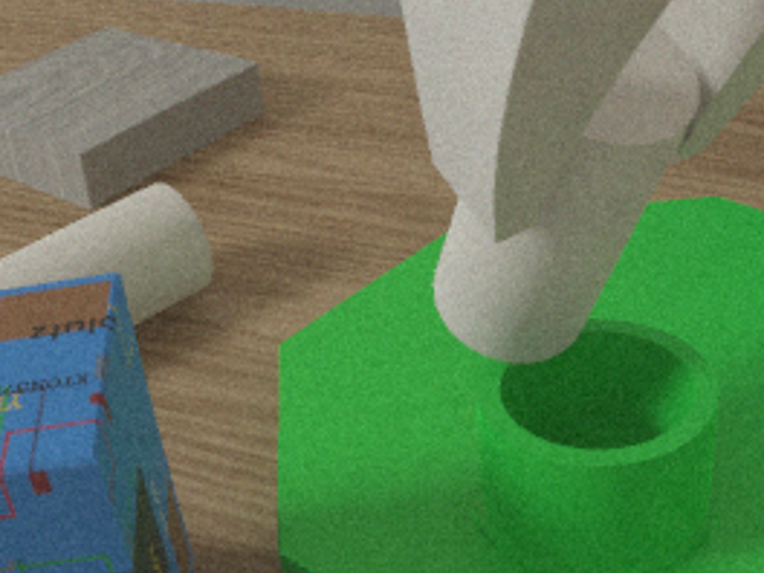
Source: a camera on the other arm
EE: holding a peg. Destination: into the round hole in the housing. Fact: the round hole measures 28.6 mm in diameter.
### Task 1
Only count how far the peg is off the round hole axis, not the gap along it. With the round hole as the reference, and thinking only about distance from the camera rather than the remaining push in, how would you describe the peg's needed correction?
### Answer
Closer to the camera

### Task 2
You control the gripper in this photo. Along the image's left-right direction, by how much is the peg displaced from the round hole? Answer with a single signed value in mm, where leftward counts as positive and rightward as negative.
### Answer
+13 mm

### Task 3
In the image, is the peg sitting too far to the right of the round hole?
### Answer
No

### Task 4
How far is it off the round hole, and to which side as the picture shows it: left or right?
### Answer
13 mm to the left

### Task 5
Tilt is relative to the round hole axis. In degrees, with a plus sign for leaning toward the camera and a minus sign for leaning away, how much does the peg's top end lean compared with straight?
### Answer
+23.1°

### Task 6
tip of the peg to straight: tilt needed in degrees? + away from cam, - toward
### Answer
-23.1°

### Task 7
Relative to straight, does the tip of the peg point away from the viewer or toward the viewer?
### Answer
away

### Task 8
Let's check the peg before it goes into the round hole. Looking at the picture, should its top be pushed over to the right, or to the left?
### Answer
Left

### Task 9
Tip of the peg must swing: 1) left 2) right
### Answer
2

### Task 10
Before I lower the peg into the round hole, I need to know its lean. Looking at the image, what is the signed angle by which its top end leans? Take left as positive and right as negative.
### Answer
-15.3°
